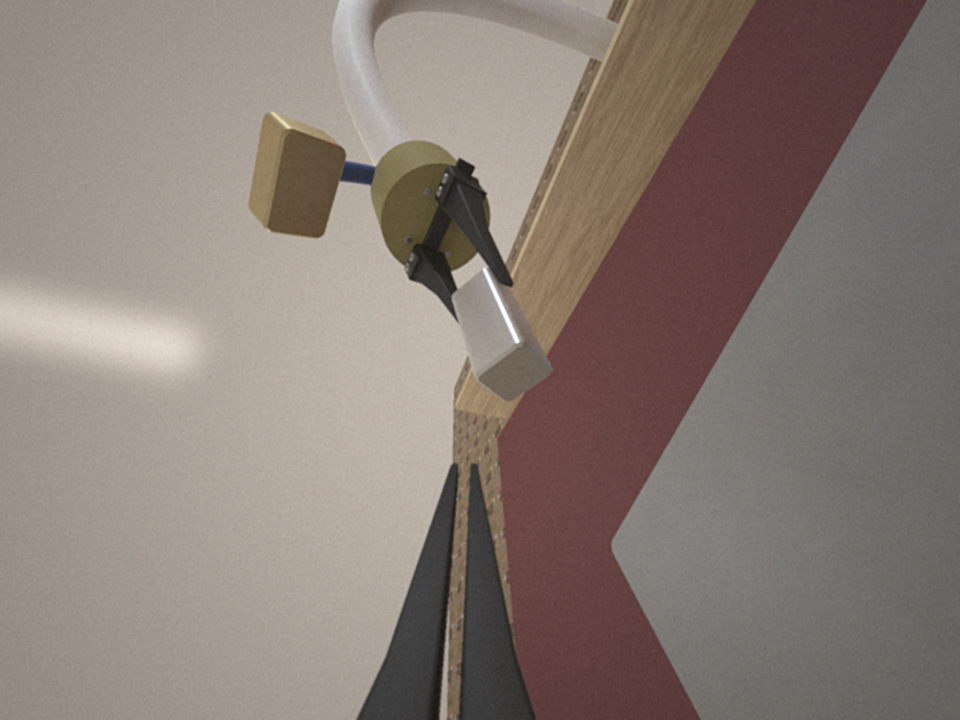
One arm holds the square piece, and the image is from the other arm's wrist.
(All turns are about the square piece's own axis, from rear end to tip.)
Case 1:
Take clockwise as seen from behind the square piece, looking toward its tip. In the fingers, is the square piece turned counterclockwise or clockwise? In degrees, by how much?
counterclockwise, 23 degrees
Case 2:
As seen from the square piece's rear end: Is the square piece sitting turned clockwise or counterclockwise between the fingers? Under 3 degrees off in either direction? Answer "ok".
counterclockwise
